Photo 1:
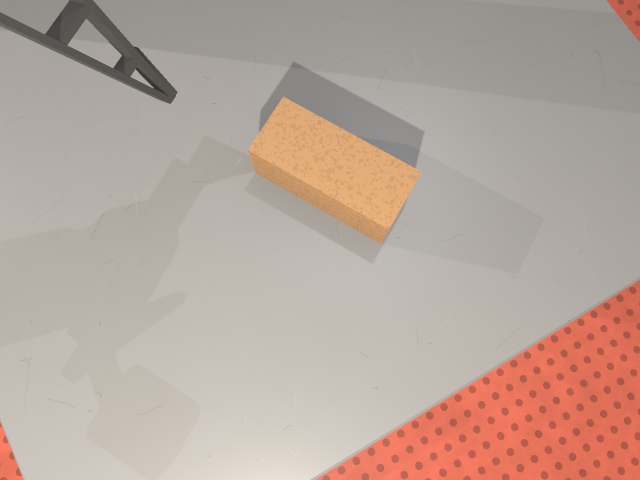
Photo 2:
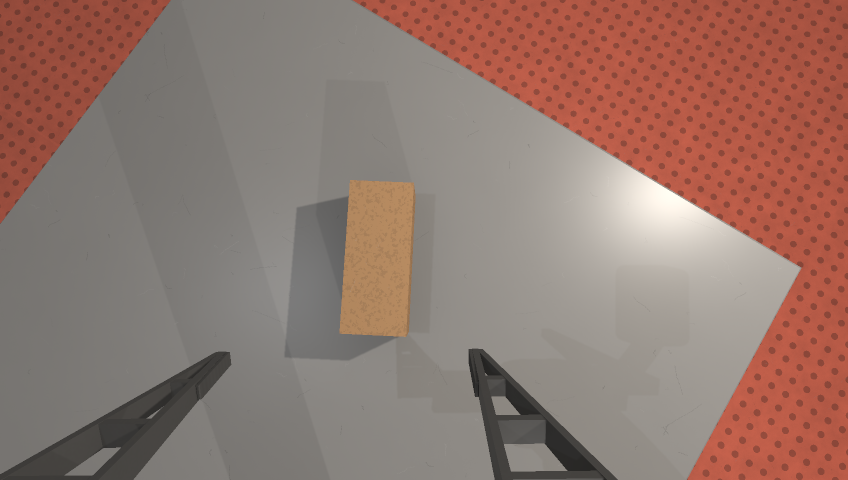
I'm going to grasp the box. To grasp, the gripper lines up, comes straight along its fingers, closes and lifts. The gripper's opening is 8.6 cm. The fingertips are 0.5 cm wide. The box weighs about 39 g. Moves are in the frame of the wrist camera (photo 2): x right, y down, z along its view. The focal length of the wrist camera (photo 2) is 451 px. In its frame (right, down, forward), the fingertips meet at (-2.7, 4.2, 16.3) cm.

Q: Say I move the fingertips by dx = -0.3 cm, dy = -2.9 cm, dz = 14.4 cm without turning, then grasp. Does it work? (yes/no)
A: yes

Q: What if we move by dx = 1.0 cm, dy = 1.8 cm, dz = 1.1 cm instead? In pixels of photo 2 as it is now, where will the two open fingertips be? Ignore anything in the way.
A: (269, 396) and (491, 394)

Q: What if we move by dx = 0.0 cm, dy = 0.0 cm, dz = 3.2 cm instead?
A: (262, 338) and (461, 336)
